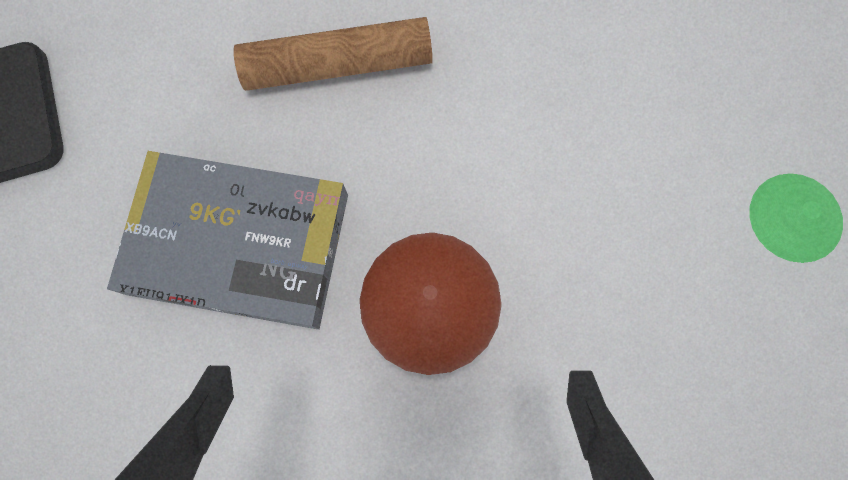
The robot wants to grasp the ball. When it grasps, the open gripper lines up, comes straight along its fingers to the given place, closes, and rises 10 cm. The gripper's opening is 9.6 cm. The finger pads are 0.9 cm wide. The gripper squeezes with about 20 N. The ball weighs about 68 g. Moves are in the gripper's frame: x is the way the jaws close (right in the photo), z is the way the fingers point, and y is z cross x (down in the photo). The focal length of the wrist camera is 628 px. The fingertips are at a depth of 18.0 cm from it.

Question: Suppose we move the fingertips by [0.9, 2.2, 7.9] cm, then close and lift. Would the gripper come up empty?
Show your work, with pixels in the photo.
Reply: Open fingertips: [316, 317] and [547, 320]
Their height above the table: 3.5 cm
Way in: clear.
The fingers overlap it by 2.1 cm from their tips.
Width at the pads: 5.5 cm
Once gripped, the pads press on it about 15° from head-on.
Weight: about 68 g
Center of mass: [430, 302]
The pads can hold that.
Answer: No

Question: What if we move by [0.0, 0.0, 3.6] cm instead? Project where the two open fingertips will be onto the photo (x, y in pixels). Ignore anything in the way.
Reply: [264, 320] and [546, 324]

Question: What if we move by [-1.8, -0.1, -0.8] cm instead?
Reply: [156, 393] and [506, 398]

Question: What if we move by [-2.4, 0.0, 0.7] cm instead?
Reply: [159, 367] and [481, 372]

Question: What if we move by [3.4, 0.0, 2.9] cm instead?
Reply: [361, 331] and [653, 335]

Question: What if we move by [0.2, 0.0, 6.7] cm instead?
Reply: [290, 281] and [539, 284]

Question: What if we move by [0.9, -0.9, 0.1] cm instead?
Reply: [261, 354] and [601, 359]

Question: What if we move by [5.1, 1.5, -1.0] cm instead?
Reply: [407, 449] and [751, 455]
